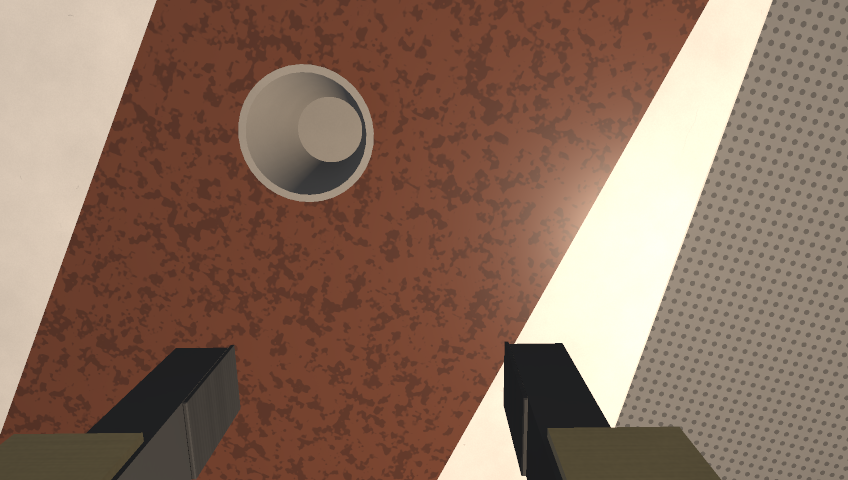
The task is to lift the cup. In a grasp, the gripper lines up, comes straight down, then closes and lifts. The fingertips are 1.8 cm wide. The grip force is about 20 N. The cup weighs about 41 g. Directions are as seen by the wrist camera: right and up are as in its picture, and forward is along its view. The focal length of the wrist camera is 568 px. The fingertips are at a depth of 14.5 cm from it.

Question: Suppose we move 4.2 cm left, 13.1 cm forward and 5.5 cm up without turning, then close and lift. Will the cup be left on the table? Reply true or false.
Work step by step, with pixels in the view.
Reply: Open fingertips: (239, 199) and (379, 197)
Their height above the table: 6.9 cm
Way in: clear.
The fingers overlap it by 0.3 cm from their tips.
They meet a corner or a slope.
That's too steep for friction to hold.
Answer: true

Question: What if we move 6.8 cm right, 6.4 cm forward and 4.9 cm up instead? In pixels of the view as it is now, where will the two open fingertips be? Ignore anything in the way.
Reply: (477, 202) and (662, 199)

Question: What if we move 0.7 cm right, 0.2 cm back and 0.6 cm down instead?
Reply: (264, 404) and (535, 401)

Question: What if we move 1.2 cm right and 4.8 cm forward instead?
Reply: (318, 343) and (518, 340)

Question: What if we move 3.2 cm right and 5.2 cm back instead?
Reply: (326, 454) and (744, 449)
